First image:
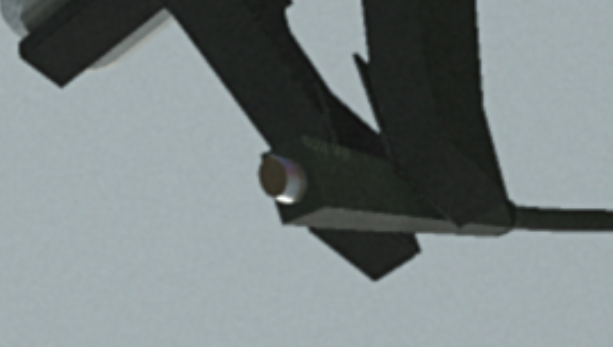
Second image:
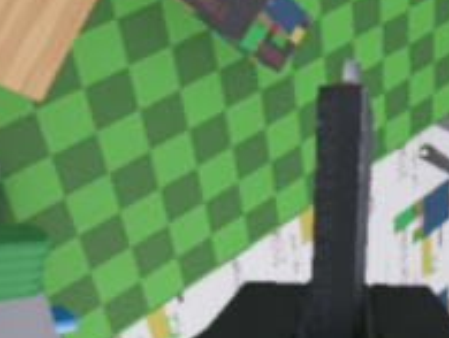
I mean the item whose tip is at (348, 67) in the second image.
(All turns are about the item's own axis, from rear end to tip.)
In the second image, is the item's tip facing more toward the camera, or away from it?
Away
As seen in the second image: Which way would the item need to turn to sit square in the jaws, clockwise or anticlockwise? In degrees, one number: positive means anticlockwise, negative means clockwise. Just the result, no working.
-11
